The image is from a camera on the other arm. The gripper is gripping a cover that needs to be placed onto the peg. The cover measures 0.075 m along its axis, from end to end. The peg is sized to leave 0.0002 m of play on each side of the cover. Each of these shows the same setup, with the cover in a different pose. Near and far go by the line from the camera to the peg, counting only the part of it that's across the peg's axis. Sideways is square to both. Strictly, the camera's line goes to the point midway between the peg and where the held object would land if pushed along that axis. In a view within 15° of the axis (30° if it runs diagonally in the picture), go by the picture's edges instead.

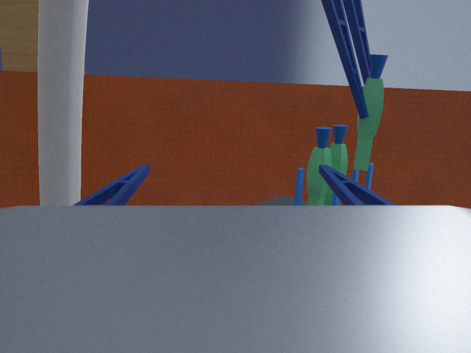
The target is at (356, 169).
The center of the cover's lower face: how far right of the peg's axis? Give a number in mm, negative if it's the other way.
2.7
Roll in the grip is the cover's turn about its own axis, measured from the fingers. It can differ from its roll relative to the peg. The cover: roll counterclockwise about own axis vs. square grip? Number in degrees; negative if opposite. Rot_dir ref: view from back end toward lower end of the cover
27
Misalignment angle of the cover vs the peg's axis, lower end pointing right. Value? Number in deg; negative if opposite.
-2
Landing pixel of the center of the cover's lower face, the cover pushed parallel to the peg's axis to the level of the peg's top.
(360, 170)

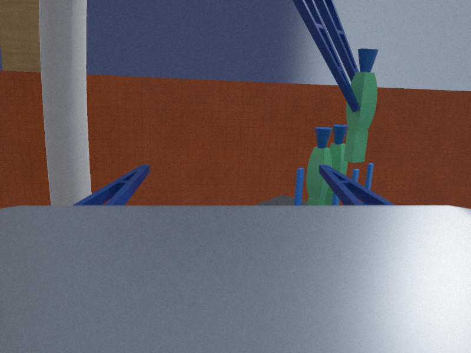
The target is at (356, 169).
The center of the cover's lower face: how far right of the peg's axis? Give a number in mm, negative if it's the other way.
-2.2
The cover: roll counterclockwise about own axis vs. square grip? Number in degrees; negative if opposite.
-24
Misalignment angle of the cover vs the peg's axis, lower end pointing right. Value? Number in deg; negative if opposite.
0
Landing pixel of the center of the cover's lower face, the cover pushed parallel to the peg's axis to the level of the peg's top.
(352, 168)

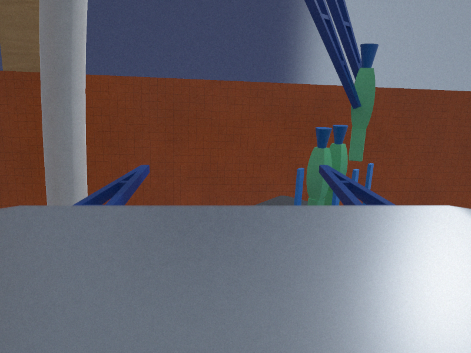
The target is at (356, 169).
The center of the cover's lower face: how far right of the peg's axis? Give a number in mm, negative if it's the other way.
-1.4
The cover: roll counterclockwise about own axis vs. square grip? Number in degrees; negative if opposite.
25
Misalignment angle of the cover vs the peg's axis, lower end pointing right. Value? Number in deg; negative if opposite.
0
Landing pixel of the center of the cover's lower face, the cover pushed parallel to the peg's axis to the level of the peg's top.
(353, 170)

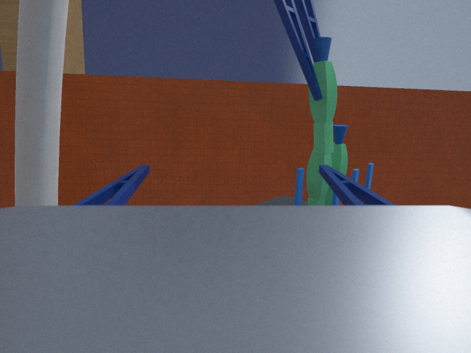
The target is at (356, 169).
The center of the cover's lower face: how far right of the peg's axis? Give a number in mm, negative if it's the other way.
-22.4
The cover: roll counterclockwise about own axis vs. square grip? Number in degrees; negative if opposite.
-4
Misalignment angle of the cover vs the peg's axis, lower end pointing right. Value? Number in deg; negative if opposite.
7
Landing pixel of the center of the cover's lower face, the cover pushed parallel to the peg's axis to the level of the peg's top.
(322, 169)

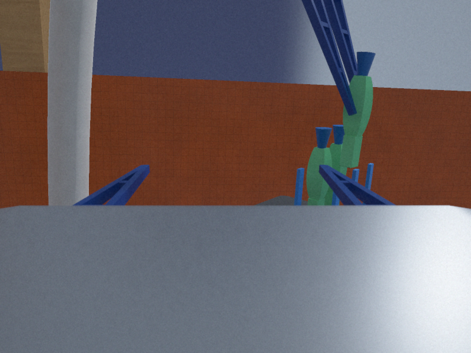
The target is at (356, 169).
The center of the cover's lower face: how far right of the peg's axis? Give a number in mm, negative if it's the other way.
-5.2
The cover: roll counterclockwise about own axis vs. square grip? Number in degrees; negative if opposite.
0
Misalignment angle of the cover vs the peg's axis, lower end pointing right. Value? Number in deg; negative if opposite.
-2
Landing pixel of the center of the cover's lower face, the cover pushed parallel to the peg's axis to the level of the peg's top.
(348, 170)

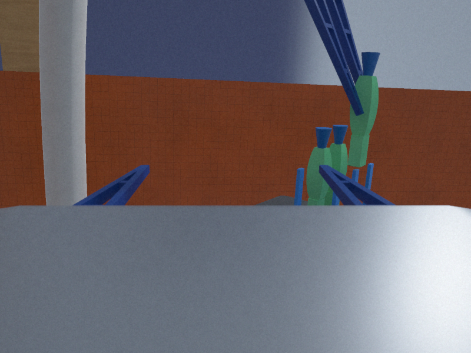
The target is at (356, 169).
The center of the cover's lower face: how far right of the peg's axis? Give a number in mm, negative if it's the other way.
0.0
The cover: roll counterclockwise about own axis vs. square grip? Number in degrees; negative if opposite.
0
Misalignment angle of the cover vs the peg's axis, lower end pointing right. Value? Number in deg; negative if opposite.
0
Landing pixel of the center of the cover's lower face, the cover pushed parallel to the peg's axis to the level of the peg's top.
(356, 169)

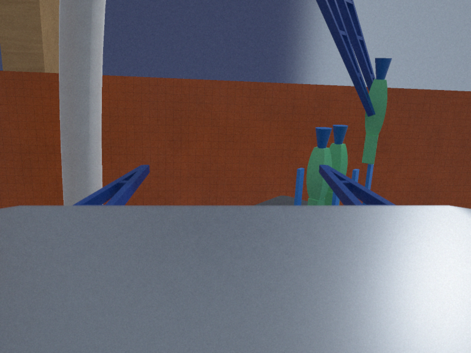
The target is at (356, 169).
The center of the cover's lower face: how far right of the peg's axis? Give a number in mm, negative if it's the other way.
7.5
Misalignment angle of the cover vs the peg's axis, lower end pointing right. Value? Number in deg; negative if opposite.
-1
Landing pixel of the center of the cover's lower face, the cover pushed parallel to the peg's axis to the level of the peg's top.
(367, 163)

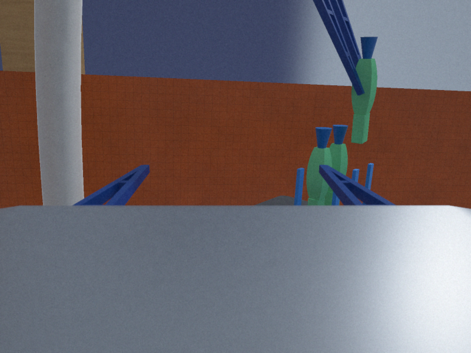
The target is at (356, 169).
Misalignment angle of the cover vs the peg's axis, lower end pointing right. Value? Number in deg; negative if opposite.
2
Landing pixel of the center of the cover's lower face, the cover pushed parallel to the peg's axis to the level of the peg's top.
(356, 161)
